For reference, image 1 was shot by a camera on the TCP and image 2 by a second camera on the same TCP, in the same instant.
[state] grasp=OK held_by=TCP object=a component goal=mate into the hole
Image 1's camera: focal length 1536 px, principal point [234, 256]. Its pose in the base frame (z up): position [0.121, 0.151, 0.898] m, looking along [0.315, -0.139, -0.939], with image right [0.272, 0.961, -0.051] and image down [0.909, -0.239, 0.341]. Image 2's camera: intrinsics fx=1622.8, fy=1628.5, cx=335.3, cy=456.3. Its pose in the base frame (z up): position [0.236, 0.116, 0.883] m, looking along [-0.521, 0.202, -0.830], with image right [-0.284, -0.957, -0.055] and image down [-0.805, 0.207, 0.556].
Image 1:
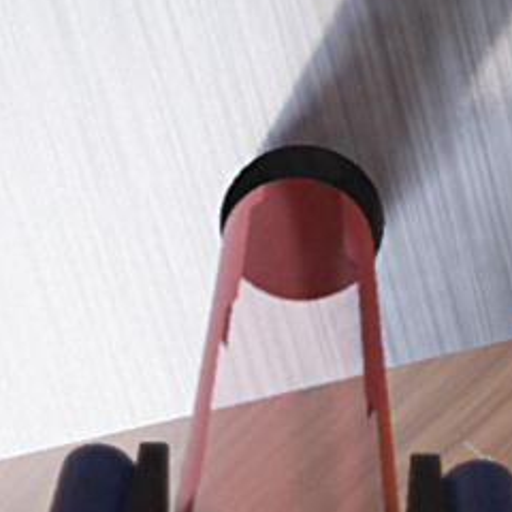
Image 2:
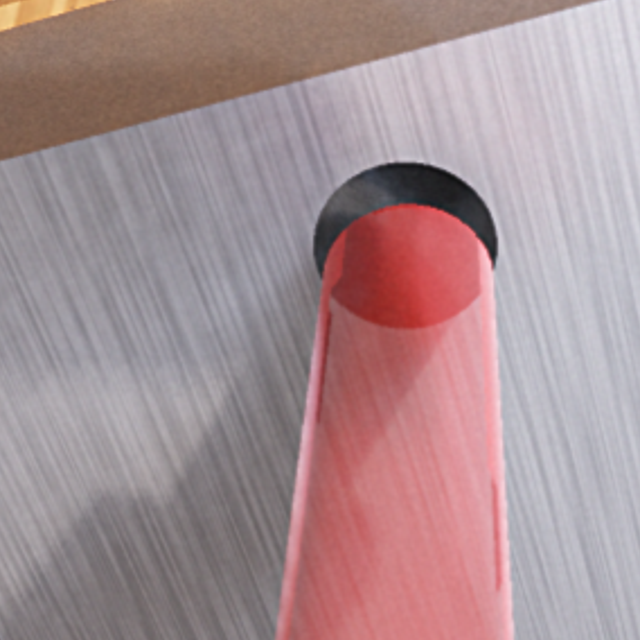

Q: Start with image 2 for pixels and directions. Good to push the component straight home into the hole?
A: Yes. It's lined up and straight, so guide it straight in.
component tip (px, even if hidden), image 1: [297, 247]
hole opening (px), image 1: [301, 224]
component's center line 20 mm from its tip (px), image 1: [294, 324]
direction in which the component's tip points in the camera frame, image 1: [0.05, -0.34, 0.94]
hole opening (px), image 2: [405, 248]
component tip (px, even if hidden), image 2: [407, 277]
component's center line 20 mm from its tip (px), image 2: [403, 393]
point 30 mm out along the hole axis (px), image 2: [397, 421]
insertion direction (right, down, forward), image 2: [0.05, -0.56, 0.83]
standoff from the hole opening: 6.4 mm
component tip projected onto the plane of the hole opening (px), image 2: [409, 245]
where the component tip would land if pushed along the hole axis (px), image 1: [297, 226]
